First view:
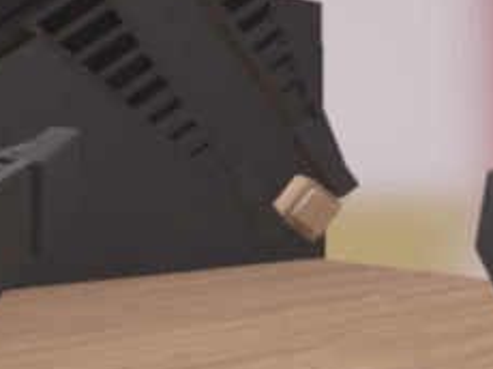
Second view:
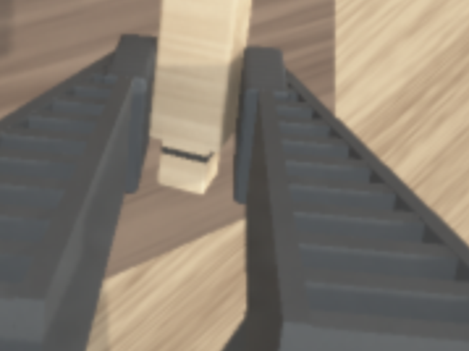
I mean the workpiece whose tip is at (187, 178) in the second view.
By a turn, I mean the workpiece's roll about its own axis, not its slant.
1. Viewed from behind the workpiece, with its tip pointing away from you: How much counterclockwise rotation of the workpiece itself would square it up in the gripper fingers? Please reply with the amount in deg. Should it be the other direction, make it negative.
+15
